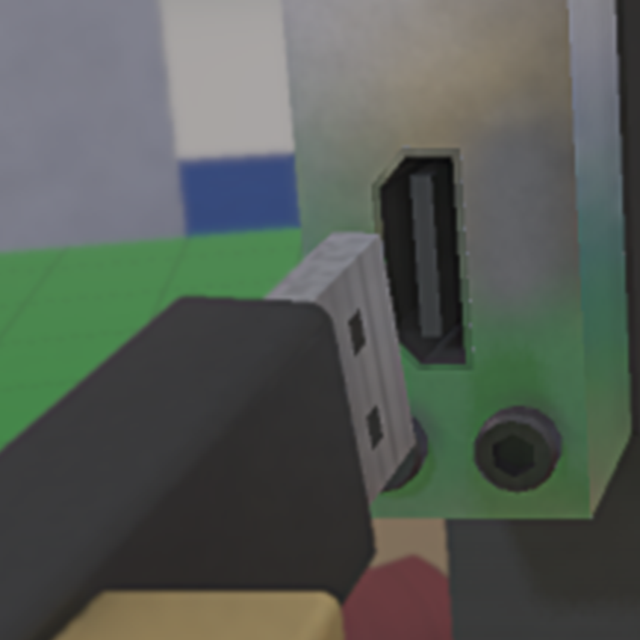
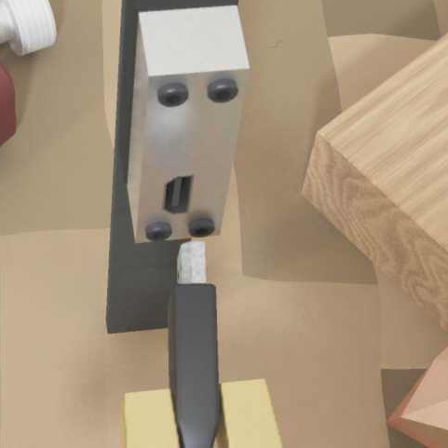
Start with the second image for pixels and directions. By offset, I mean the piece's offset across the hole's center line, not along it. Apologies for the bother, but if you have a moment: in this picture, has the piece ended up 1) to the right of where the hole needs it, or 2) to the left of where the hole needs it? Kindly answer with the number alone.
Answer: 1

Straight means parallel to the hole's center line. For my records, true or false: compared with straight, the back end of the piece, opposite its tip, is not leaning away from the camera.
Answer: False

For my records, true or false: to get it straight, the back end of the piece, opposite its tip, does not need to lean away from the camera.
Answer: True

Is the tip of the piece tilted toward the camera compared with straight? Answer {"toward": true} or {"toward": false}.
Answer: {"toward": true}

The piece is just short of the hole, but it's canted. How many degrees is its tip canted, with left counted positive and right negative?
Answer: -8°

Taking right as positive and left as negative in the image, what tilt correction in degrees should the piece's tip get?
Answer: -8°

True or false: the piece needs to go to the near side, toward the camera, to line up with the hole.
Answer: True

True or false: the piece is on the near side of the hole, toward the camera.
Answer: False

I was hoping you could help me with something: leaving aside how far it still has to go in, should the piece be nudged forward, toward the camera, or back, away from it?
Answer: forward
